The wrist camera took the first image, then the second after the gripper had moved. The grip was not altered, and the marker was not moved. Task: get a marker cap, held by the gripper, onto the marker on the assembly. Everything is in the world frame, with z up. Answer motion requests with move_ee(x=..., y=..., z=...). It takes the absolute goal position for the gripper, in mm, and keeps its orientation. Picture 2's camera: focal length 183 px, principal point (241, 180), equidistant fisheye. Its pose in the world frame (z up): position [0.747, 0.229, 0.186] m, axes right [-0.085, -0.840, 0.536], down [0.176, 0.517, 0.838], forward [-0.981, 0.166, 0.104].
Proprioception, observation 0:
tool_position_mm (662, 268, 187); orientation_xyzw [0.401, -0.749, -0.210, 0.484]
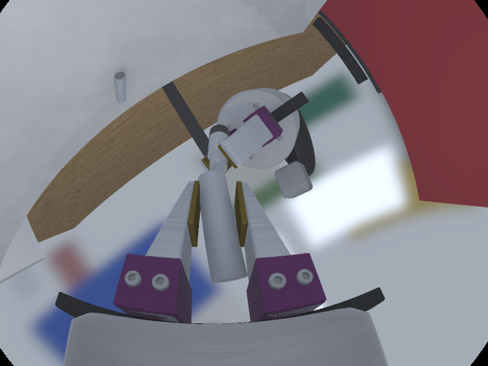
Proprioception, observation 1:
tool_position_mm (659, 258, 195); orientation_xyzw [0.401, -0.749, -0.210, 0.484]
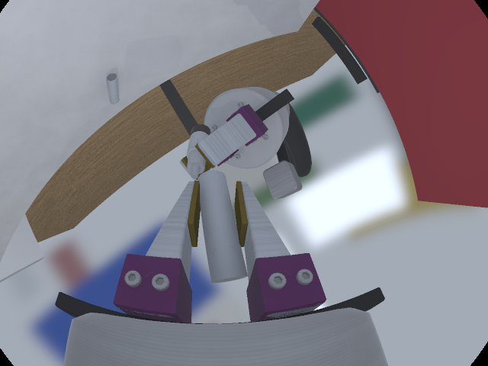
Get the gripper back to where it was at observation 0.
move_ee(x=662, y=268, z=187)

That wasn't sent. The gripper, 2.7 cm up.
move_ee(x=659, y=258, z=222)
